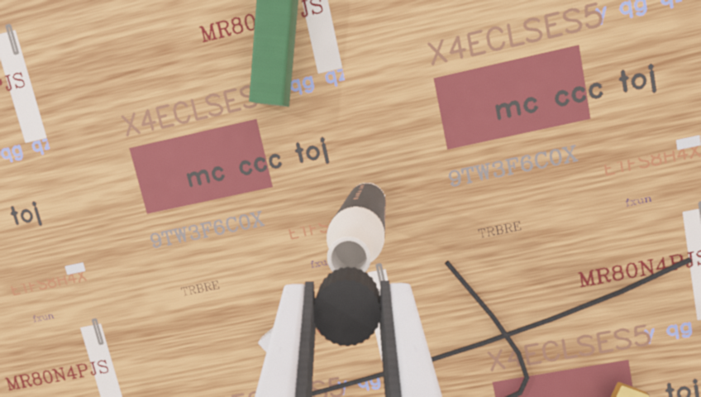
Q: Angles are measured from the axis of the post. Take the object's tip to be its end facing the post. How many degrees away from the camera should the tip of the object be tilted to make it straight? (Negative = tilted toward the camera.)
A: -2°
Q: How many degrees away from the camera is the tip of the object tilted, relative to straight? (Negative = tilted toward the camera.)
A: 2°
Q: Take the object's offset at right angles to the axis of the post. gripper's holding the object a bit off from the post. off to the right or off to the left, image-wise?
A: to the right
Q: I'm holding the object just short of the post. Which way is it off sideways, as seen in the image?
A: Right.
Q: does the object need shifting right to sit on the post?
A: no
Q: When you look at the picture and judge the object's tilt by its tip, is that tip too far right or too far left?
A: The tip is too far left.
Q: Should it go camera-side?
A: Yes.
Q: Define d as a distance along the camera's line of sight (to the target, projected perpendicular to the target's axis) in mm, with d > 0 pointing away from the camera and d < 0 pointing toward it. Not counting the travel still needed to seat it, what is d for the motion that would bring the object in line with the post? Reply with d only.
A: -9.4
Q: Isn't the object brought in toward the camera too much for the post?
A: No
